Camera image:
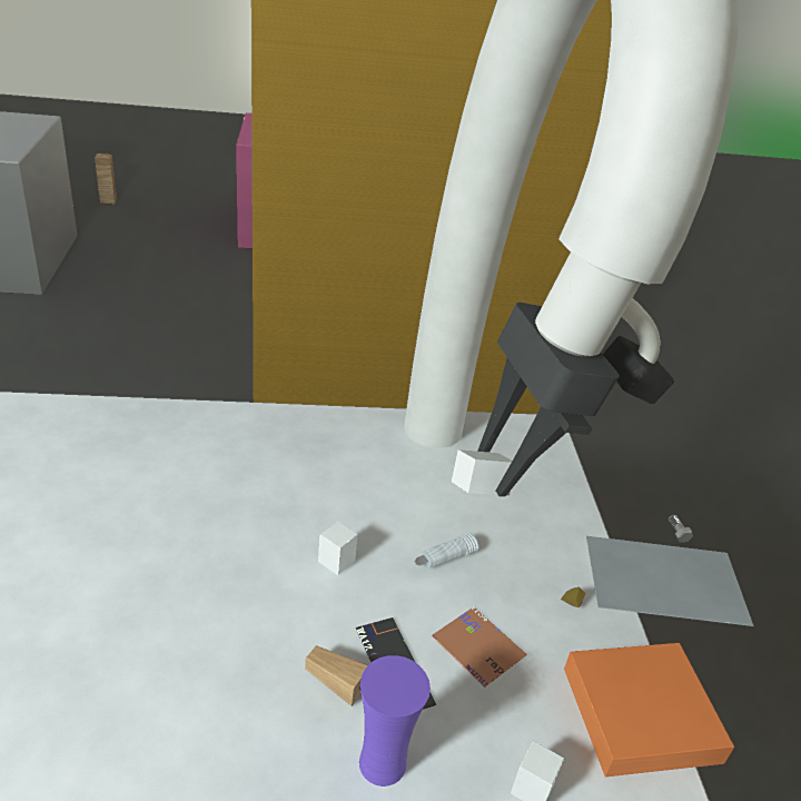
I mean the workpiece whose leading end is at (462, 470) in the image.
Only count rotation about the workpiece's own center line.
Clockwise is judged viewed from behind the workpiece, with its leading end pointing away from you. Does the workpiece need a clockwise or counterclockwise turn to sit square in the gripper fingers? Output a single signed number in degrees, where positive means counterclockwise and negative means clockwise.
25
